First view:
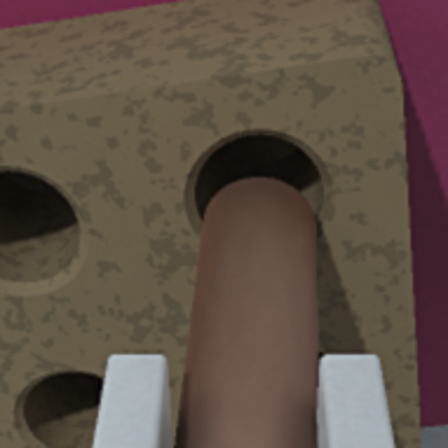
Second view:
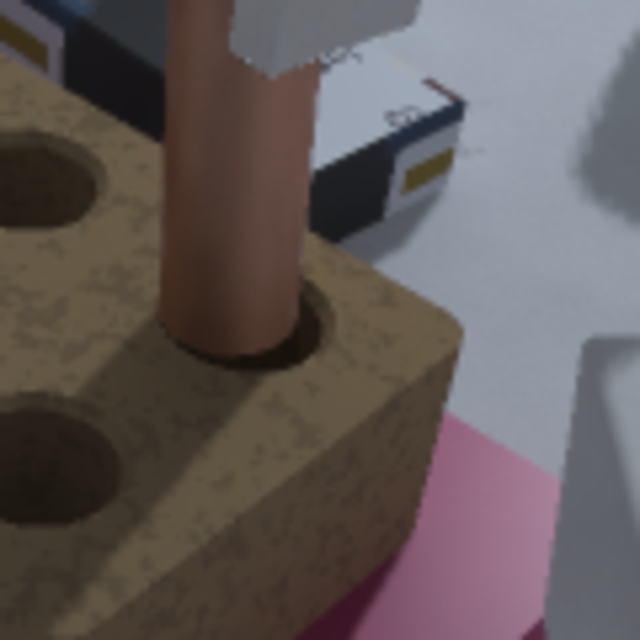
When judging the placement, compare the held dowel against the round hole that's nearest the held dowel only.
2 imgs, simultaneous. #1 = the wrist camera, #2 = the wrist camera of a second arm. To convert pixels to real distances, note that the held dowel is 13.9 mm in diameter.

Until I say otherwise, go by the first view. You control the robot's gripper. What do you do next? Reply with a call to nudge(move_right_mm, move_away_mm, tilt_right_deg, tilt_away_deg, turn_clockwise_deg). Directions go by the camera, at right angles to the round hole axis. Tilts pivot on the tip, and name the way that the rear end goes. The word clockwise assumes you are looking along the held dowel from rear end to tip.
nudge(0.0, -2.8, 3, -3, 0)
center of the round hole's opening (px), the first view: (259, 200)
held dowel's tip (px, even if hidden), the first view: (259, 222)
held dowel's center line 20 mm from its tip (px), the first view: (254, 320)
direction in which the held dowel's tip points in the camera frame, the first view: [0.04, -0.70, 0.71]
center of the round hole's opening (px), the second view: (246, 313)
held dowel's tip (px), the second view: (227, 320)
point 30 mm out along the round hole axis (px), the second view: (286, 60)
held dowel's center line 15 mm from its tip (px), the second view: (235, 198)
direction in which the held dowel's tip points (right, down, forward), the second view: [-0.04, 0.70, 0.71]
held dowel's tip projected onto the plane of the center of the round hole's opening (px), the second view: (226, 324)
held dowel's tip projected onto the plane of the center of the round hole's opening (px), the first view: (259, 220)
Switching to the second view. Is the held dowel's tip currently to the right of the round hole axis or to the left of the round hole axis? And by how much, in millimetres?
1.8 mm left
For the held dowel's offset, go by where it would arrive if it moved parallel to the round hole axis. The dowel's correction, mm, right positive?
1.8 mm
